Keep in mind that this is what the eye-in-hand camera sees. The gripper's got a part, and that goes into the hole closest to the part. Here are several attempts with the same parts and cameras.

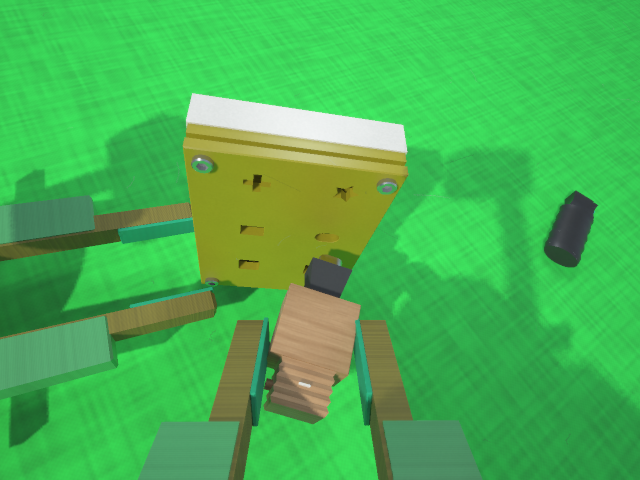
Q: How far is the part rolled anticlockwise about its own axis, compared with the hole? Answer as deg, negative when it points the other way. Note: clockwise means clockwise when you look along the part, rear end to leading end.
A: -3

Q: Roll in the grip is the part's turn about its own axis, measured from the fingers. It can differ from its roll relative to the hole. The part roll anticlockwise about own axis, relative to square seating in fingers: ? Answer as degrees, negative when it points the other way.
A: -13

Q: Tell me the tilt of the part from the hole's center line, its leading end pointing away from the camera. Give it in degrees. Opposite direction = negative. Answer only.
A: +5

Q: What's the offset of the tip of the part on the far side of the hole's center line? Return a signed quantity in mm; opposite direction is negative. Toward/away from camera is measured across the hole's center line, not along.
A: +1.8

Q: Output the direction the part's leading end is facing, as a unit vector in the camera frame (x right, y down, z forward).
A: [0.22, -0.80, 0.56]

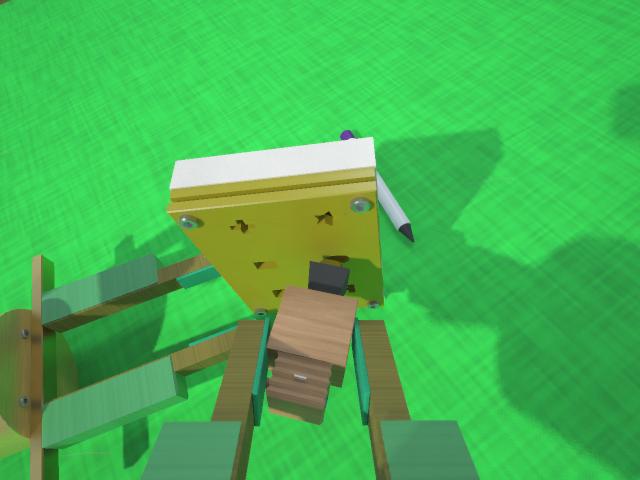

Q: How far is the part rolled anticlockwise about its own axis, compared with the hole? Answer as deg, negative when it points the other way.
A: -10

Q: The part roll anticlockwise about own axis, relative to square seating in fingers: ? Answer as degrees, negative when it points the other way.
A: -1

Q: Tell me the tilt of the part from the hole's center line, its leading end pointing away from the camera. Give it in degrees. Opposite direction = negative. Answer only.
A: +11

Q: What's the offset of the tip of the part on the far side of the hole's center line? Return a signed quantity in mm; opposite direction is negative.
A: -0.5

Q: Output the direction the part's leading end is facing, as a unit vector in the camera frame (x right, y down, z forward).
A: [0.22, -0.73, 0.64]

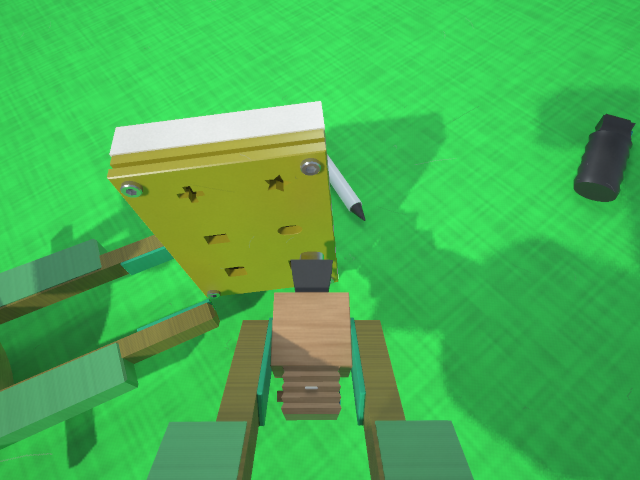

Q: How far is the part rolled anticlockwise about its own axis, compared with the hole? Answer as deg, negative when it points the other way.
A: -5

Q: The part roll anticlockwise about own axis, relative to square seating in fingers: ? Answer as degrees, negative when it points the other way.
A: 0

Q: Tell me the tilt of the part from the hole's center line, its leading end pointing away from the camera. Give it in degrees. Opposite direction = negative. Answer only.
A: -1

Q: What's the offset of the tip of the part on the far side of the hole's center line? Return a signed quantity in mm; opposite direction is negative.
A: +0.8

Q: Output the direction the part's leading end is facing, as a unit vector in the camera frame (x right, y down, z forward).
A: [-0.01, -0.86, 0.51]

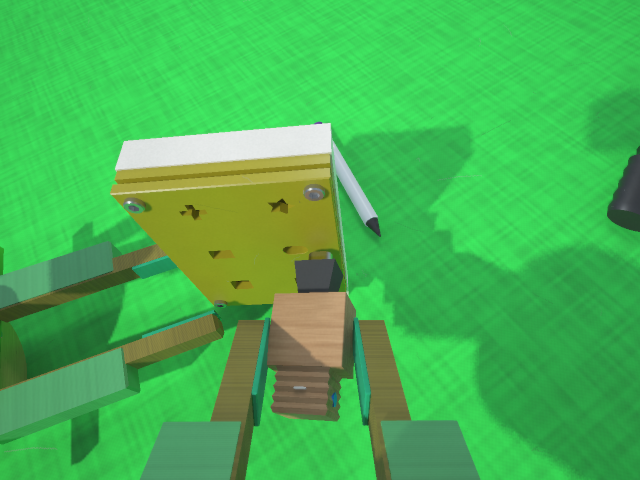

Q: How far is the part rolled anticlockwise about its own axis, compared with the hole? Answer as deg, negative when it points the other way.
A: +9

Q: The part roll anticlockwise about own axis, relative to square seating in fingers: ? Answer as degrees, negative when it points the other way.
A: +16

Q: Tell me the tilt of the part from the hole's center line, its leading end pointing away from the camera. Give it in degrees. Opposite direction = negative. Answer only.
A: -1

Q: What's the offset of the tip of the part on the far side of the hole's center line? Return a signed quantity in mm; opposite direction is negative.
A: -0.9

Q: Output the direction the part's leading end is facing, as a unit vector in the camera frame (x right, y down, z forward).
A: [0.08, -0.87, 0.49]

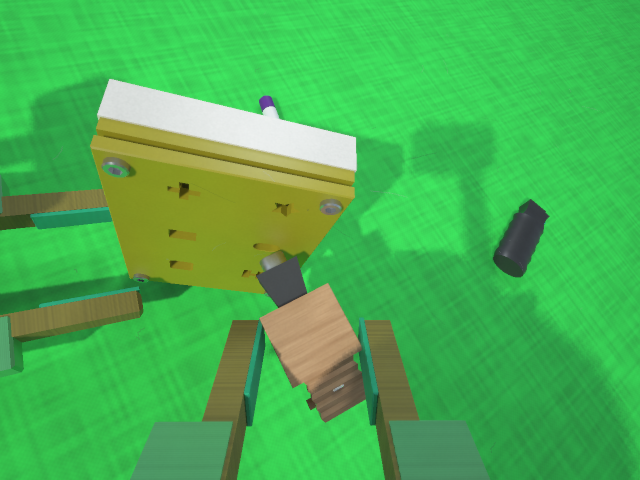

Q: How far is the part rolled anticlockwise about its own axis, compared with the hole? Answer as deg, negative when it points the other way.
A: +17

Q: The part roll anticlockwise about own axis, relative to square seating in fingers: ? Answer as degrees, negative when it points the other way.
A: -2

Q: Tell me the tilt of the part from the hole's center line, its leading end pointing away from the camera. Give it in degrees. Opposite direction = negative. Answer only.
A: -6

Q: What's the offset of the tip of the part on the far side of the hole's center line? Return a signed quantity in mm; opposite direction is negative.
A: +1.3

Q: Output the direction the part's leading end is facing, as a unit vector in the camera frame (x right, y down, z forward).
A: [-0.46, -0.85, 0.24]
